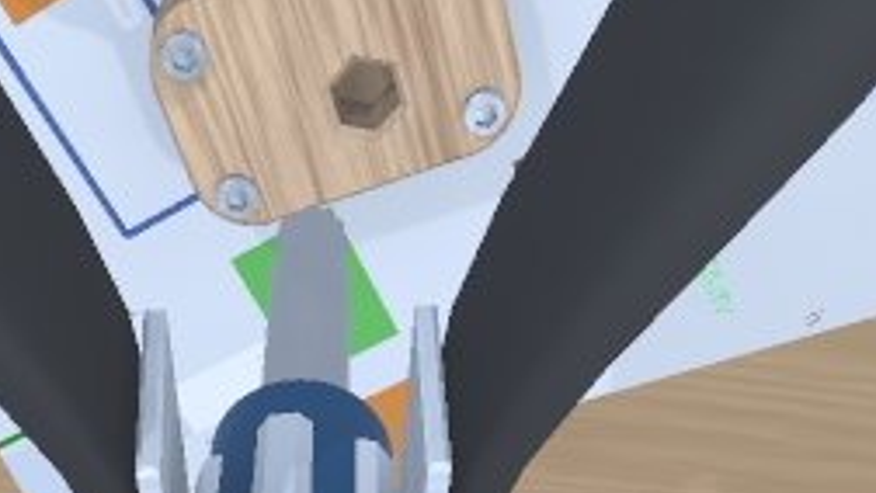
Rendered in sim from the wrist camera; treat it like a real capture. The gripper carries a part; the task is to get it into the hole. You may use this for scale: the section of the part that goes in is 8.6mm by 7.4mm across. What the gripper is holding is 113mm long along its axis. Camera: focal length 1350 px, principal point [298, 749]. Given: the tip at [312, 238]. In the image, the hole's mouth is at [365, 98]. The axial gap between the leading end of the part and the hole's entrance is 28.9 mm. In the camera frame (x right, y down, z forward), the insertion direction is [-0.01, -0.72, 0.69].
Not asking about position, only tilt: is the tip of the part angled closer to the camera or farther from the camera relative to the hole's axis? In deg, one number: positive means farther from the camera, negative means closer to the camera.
2
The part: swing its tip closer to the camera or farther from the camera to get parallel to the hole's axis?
Closer
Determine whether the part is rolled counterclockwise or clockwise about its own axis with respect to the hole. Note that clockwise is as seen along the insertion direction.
Clockwise
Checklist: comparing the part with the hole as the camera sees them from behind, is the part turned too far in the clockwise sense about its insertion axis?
Yes
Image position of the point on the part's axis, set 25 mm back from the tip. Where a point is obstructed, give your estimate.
[307, 344]
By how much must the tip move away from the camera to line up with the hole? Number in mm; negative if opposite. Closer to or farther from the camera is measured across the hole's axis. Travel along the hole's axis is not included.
-3.9
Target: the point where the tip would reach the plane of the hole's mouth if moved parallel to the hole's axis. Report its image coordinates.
[307, 136]
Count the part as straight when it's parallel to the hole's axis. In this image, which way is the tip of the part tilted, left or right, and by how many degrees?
Right, 2 degrees
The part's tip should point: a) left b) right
a
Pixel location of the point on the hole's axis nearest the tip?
[378, 198]
